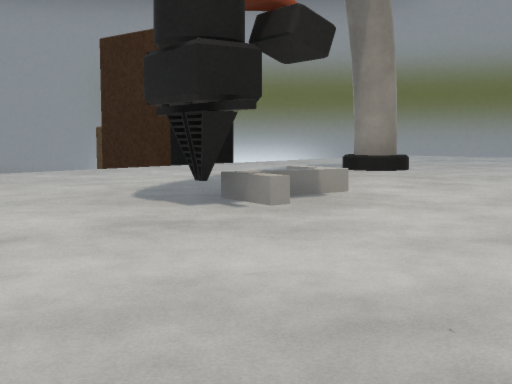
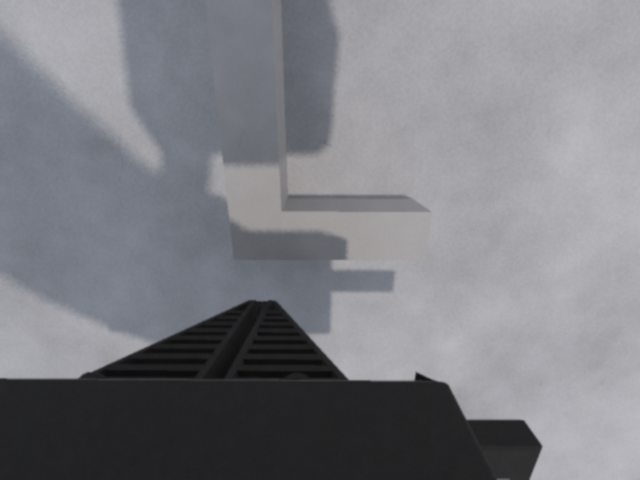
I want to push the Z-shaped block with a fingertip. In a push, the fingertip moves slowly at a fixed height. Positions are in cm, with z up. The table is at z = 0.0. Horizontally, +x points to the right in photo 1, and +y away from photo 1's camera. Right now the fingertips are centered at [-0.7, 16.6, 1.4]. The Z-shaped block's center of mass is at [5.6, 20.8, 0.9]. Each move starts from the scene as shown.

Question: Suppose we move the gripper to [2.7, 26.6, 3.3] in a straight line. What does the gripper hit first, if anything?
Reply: Nothing

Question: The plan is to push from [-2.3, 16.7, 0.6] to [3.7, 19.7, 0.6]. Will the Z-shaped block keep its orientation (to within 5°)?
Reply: Yes.

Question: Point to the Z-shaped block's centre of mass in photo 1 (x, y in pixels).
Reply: [288, 182]
